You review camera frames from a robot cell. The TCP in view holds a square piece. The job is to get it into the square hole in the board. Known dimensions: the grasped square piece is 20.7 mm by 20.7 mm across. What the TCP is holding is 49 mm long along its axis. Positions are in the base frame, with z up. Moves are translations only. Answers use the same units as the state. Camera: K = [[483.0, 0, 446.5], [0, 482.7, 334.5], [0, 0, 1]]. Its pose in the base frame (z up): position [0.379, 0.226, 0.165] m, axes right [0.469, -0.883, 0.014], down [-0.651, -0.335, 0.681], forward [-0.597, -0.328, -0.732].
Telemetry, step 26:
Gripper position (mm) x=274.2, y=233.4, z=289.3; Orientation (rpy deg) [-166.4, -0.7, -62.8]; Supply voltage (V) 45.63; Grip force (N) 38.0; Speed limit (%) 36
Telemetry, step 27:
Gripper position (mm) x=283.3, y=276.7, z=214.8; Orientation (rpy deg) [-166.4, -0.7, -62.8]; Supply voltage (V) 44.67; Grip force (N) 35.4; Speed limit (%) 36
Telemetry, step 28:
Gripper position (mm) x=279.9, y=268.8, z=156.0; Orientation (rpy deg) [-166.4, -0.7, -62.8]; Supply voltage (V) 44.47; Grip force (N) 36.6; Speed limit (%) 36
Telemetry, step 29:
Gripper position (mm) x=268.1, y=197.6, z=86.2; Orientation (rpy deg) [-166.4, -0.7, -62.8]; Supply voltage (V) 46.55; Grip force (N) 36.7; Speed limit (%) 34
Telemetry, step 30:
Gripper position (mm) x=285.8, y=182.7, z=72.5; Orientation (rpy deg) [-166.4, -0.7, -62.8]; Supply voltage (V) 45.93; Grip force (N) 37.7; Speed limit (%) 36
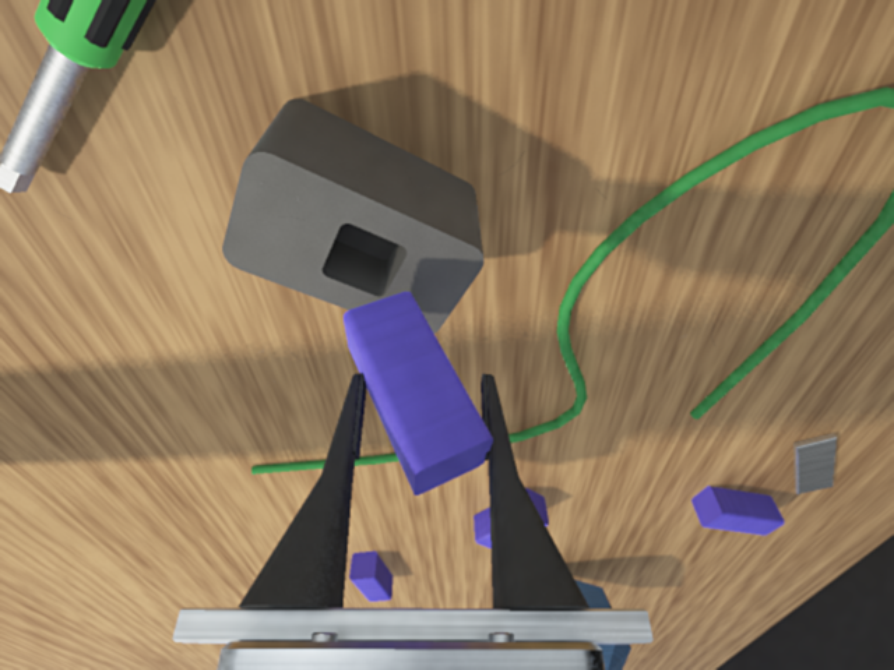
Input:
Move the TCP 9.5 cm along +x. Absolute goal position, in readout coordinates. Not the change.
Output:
x=380.8, y=182.7, z=72.5

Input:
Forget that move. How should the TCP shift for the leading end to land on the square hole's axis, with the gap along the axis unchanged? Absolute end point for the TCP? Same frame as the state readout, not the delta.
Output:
x=293.5, y=192.4, z=72.5

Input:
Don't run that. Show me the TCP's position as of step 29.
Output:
x=268.1, y=197.6, z=86.2
